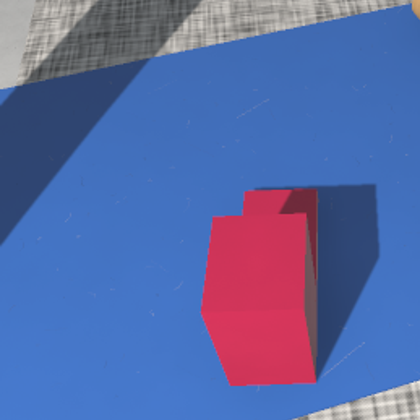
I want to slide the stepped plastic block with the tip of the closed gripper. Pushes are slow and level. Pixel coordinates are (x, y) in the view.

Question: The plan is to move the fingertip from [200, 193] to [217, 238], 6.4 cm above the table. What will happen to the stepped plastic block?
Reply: It slides, and turns counterclockwise by about 5° (seen from above).
